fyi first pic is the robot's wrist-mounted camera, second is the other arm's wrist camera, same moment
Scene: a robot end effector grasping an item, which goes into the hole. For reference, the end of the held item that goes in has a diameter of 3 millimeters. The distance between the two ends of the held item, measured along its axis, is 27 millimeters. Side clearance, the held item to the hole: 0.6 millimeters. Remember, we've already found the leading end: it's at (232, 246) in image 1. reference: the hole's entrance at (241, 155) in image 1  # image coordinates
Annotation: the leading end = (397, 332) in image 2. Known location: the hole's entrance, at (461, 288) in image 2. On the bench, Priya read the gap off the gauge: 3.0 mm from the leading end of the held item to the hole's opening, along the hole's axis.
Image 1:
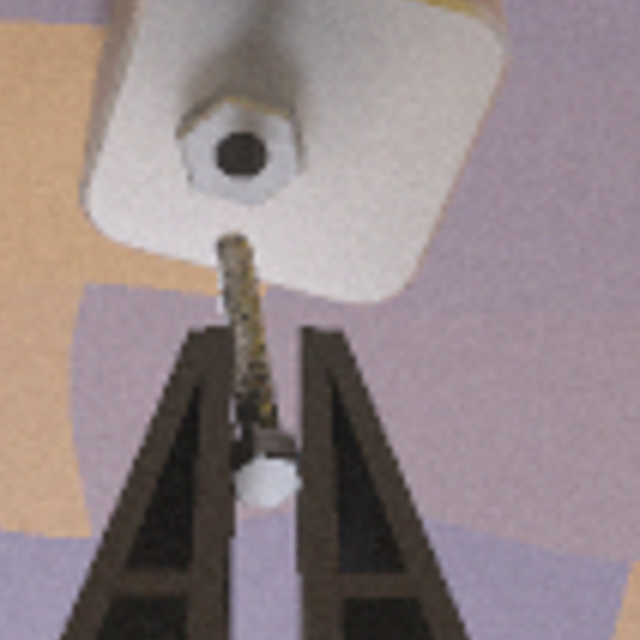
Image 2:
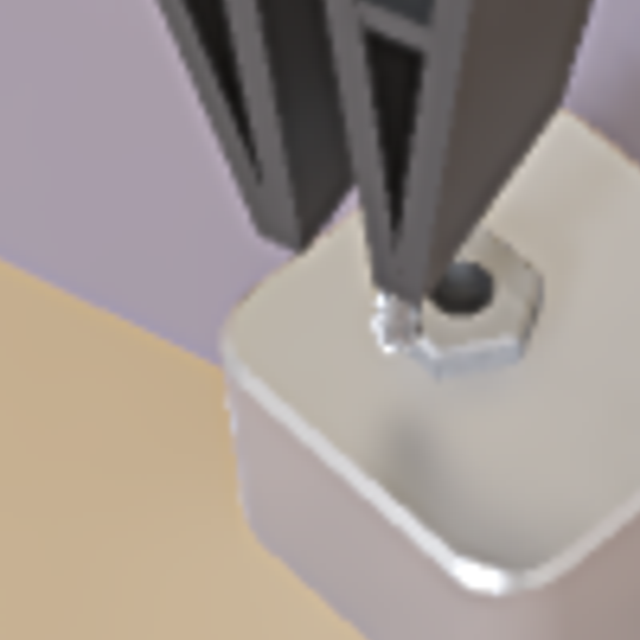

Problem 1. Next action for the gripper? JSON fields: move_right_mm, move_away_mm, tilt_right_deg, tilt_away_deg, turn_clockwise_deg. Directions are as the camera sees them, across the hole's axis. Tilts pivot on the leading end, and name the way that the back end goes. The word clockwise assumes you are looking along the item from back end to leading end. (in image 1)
{"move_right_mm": 0.5, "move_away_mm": -6.4, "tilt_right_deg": -6, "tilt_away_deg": 0, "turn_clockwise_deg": 0}
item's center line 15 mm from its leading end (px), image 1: (250, 370)
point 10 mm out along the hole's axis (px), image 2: (455, 190)
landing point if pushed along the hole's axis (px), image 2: (399, 360)
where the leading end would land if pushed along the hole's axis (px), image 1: (233, 224)
